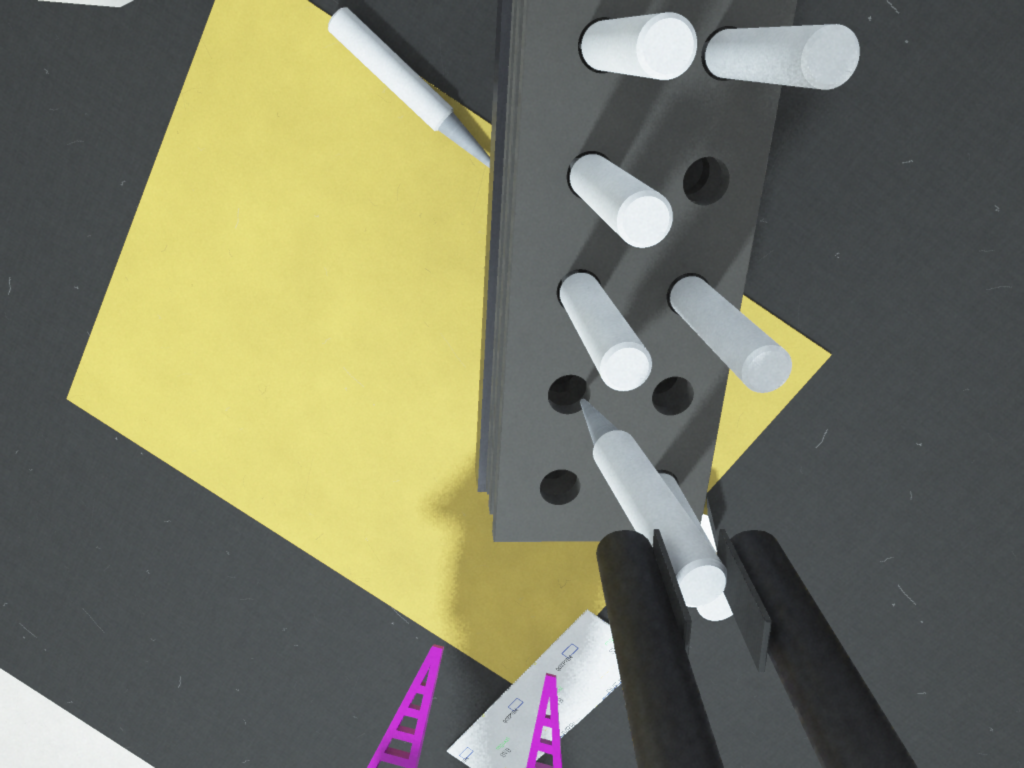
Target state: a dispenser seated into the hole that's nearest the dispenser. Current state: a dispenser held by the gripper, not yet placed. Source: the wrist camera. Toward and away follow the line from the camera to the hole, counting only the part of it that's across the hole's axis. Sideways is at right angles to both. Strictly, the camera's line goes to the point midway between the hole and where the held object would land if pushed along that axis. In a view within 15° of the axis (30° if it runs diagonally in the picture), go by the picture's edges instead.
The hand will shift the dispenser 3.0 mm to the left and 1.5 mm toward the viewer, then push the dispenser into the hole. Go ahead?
No. Swing the dispenser's back end 4 degrees to the left, pivoting on its leading end. Then make that move, and guide it straight in.
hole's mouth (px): (569, 394)
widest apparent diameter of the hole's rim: 43 px
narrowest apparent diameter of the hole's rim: 39 px
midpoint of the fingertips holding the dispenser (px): (687, 551)
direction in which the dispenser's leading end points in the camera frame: [-0.18, -0.39, 0.90]
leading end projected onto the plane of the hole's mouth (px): (580, 394)
